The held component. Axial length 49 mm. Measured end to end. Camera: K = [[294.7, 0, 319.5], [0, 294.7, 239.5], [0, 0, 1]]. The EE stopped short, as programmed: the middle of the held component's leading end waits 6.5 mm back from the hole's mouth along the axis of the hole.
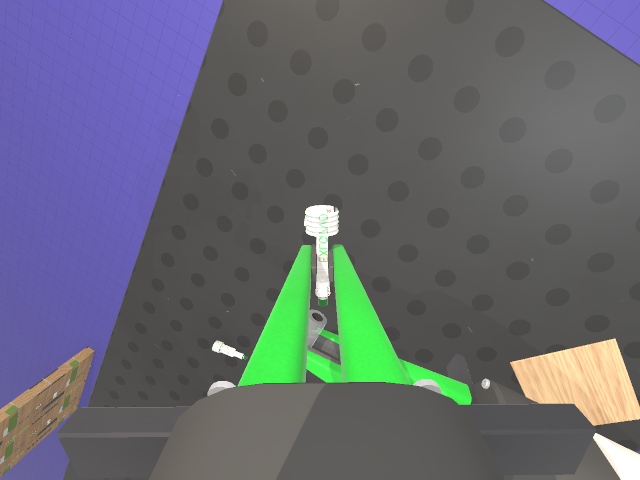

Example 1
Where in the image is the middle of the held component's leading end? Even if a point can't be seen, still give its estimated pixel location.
[323, 303]

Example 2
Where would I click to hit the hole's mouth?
[317, 317]

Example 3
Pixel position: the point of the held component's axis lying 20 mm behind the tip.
[322, 268]

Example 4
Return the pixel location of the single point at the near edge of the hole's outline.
[315, 319]

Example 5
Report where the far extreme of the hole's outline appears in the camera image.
[319, 314]

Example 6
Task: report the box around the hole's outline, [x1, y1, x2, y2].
[312, 312, 322, 321]

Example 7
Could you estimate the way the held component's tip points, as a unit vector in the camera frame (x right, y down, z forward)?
[0.01, 0.93, 0.38]

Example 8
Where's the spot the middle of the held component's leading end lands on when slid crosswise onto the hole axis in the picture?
[323, 307]

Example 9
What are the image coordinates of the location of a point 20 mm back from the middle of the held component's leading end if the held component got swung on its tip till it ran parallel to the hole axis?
[341, 272]

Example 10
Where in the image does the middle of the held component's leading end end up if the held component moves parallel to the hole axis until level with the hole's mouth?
[317, 313]

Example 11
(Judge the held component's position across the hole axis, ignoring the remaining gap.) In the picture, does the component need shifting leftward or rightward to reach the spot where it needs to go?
It needs shifting rightward.

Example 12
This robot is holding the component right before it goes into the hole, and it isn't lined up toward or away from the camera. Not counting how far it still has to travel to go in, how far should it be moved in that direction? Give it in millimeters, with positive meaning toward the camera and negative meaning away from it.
+3 mm

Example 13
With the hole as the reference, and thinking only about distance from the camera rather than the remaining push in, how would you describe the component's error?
Further from the camera than the target

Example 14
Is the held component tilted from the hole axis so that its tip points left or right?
Right

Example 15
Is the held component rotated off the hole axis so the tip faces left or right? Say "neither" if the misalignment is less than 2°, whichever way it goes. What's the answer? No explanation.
Right
